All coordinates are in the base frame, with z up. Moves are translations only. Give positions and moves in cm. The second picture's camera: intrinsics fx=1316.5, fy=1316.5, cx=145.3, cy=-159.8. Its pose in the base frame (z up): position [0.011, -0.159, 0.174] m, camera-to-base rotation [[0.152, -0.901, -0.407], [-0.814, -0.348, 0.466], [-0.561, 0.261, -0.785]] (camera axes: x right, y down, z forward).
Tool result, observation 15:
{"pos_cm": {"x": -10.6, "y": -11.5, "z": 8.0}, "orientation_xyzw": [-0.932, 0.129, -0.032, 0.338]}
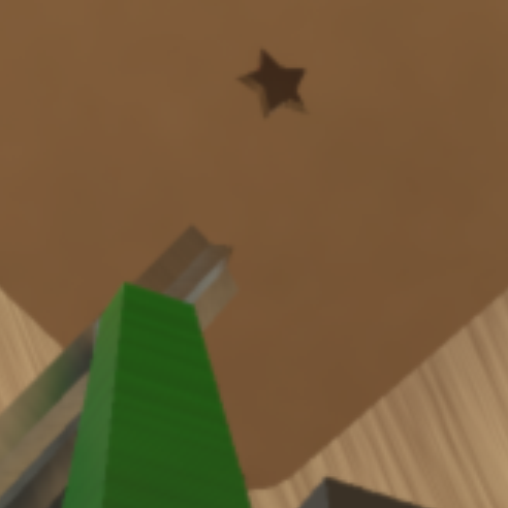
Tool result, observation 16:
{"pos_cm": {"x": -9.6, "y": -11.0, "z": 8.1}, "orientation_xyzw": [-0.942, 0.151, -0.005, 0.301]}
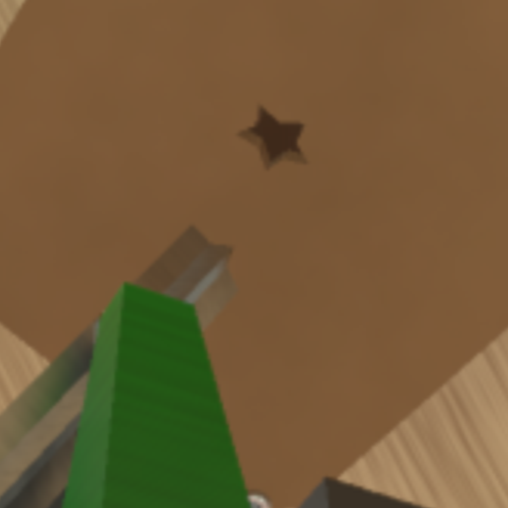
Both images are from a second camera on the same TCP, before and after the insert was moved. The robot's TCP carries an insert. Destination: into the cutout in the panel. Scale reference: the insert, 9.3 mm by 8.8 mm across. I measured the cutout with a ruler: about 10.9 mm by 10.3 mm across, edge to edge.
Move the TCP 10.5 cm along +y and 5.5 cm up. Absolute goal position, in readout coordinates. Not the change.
{"x": -9.6, "y": -0.5, "z": 13.6}
